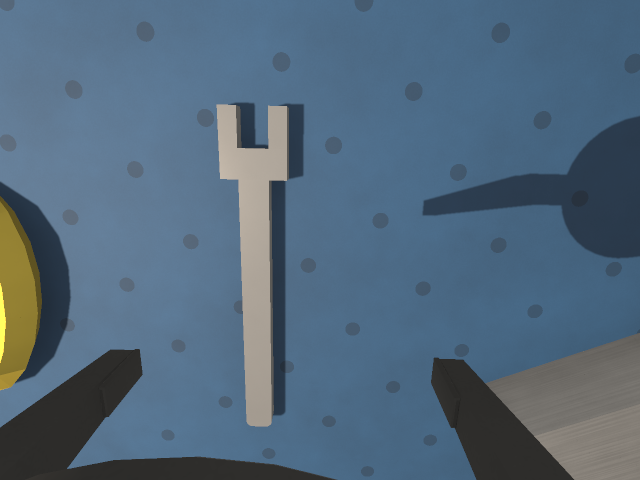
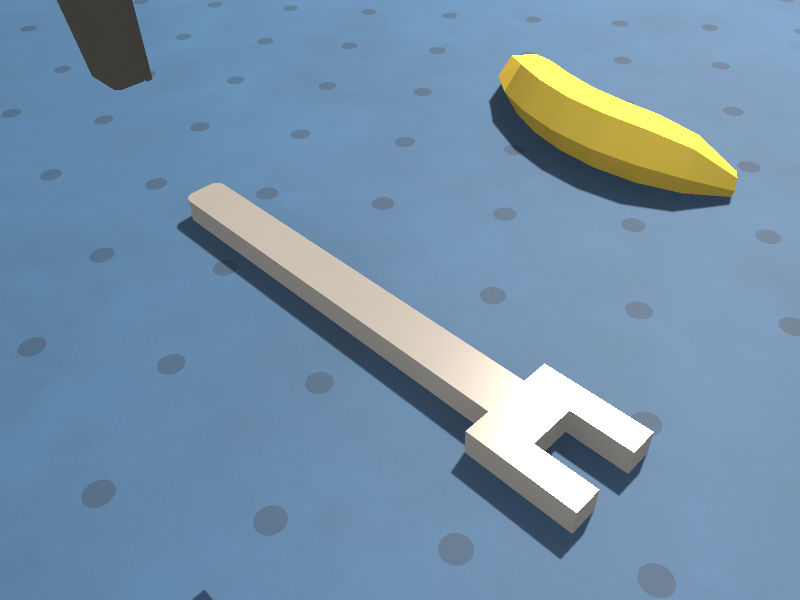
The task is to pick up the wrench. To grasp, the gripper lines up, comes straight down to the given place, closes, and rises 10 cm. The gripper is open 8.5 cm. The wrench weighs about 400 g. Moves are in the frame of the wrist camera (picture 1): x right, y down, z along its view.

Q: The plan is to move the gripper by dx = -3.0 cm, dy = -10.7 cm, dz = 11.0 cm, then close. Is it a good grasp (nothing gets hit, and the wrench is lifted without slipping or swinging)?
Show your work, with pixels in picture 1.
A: Open fingertips: [183, 121] and [325, 125]
Their height above the table: 0.4 cm
Way in: clear.
The fingers overlap it by 0.6 cm from their tips.
Width at the pads: 4.0 cm
Once gripped, the pads press on it head-on.
Weight: about 400 g
Center of mass: [257, 267], 9.1 cm horizontally from the middle of where it's gripped
That's more twist than the pads can resist.
Answer: No.

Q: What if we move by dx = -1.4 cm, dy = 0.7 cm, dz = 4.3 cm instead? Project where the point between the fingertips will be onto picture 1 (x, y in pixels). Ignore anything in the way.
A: [262, 345]

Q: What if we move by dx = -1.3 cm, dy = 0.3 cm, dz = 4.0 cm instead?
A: [263, 338]

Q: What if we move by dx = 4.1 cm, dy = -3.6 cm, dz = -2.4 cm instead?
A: [459, 242]

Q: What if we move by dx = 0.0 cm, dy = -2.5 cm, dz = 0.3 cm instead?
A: [287, 279]

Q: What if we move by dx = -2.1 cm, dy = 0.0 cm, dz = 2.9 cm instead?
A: [237, 338]

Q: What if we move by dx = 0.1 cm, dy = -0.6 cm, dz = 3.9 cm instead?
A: [298, 316]
